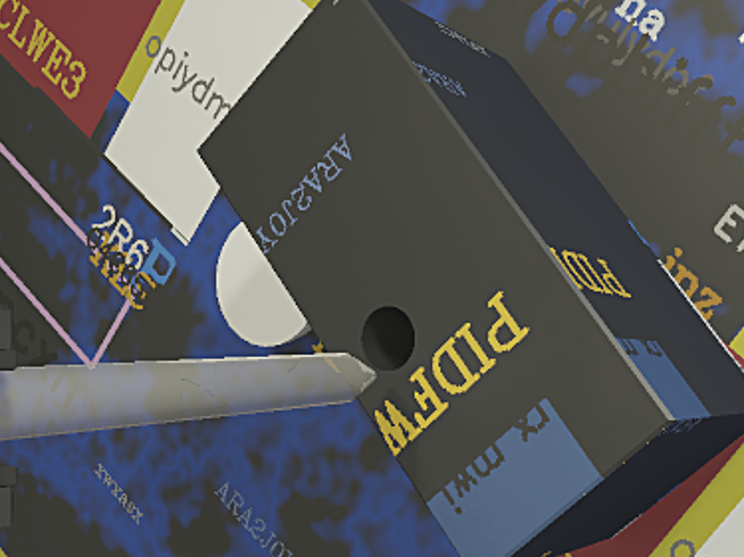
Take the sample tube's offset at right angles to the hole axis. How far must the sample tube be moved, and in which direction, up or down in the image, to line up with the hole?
6.6 mm up
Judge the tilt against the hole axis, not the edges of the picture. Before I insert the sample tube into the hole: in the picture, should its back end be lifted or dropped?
Lifted
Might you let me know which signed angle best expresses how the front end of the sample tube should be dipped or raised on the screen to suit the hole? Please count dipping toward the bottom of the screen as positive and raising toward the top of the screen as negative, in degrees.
+3°
